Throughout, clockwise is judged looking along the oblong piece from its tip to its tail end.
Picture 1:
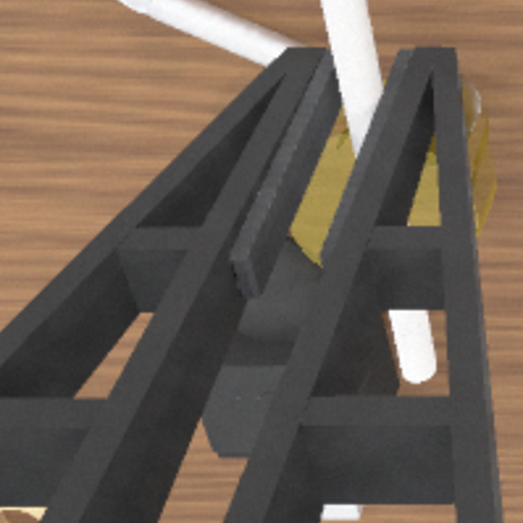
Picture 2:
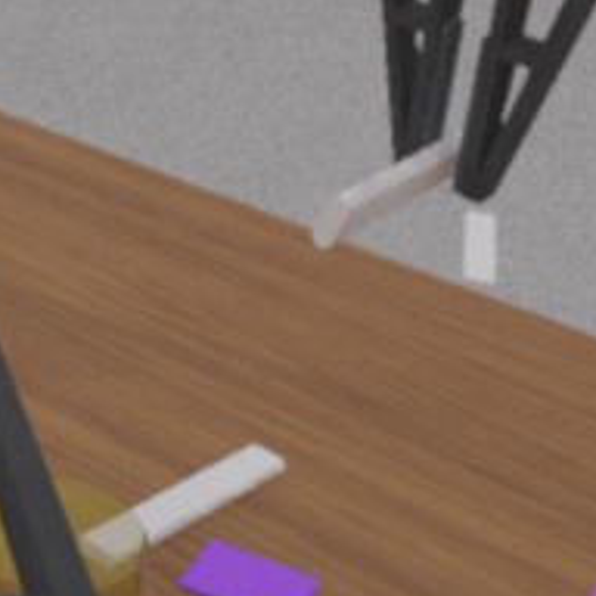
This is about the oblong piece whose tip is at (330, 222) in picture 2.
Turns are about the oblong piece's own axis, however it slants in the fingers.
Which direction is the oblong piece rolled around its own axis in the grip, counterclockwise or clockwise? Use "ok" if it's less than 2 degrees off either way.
Clockwise
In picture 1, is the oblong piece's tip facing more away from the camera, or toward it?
Away
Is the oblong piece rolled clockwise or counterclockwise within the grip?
Clockwise
